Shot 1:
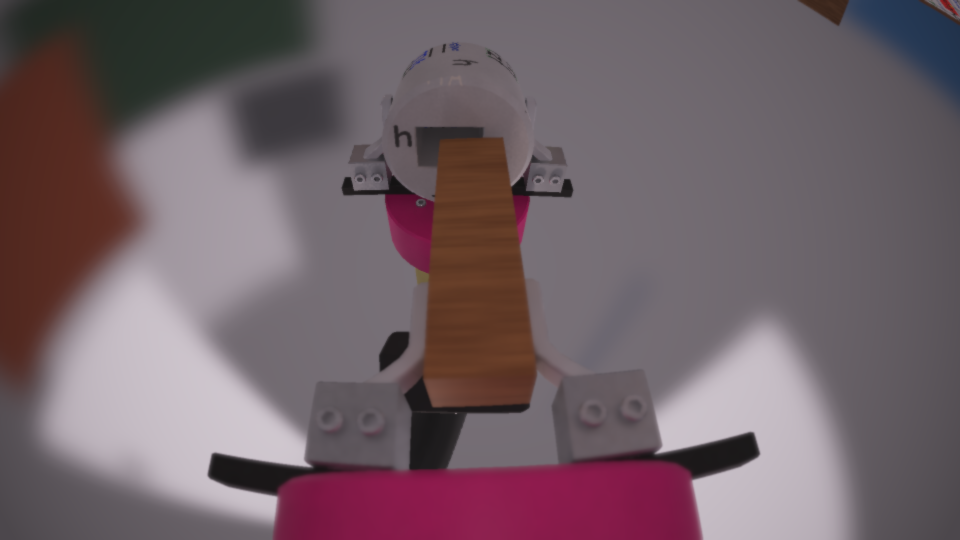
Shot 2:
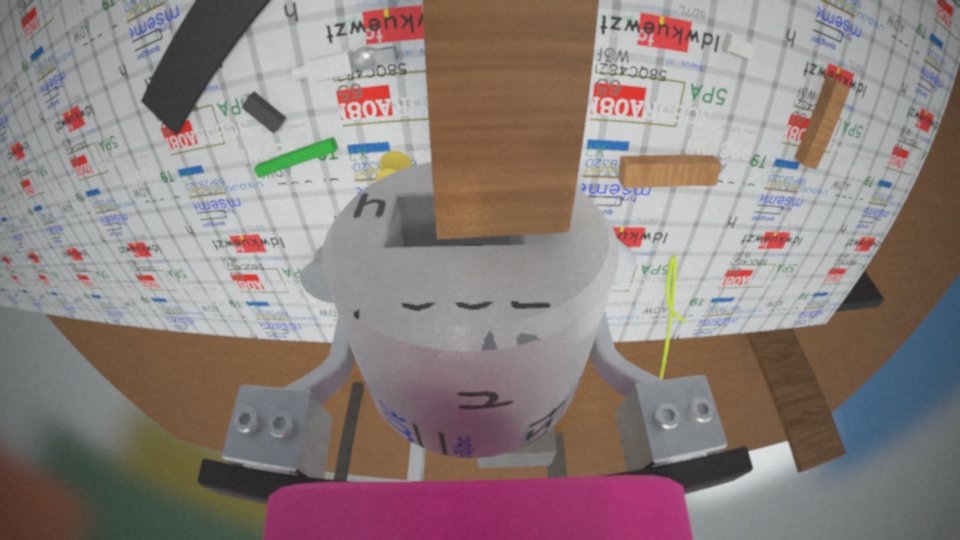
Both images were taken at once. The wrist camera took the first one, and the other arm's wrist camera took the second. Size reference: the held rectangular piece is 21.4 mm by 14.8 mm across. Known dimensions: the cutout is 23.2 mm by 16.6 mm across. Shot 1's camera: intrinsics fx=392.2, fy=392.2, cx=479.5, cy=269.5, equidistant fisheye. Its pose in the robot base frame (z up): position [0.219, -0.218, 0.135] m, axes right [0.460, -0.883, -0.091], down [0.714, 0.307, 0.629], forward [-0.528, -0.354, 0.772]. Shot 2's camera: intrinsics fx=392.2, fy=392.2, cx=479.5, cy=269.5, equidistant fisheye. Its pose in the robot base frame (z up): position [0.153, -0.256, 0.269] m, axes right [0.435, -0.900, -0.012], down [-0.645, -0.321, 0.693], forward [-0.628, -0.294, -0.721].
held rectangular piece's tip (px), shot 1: (472, 156)
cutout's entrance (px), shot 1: (449, 148)
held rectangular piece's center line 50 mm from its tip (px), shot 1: (475, 261)
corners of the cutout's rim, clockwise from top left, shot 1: (415, 127), (483, 128), (481, 167), (417, 167)
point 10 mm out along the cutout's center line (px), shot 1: (448, 163)
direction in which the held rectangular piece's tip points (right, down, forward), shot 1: [-0.03, -0.75, 0.66]
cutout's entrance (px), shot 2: (453, 216)
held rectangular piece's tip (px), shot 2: (498, 210)
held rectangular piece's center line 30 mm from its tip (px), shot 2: (503, 34)
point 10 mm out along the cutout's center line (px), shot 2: (451, 167)
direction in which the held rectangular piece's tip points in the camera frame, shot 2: [0.00, 0.74, 0.67]
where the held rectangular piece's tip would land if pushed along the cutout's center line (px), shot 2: (498, 221)
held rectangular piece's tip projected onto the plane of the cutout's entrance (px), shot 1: (472, 152)
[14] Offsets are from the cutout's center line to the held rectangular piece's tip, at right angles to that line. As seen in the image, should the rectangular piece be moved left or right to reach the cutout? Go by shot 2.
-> Left
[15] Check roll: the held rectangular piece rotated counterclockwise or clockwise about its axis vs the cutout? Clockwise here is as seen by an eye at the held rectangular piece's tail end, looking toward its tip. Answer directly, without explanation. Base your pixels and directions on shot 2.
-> counterclockwise
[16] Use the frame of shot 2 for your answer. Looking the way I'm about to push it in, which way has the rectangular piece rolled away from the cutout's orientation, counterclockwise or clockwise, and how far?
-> Counterclockwise, 3.7°.
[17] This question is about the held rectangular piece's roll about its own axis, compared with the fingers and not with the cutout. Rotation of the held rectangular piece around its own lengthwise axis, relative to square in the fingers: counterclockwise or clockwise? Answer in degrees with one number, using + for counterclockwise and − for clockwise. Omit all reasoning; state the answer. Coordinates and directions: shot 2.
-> 0.0
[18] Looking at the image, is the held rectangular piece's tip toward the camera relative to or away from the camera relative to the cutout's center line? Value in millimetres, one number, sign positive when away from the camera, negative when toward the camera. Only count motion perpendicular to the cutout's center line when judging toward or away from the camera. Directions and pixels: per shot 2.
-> -1.7
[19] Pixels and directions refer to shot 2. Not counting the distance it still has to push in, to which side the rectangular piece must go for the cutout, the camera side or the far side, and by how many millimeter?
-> To the far side, 1.7 mm.
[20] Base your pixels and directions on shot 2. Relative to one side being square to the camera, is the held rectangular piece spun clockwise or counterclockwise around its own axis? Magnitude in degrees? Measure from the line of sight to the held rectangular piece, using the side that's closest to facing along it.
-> counterclockwise, 8.7 degrees
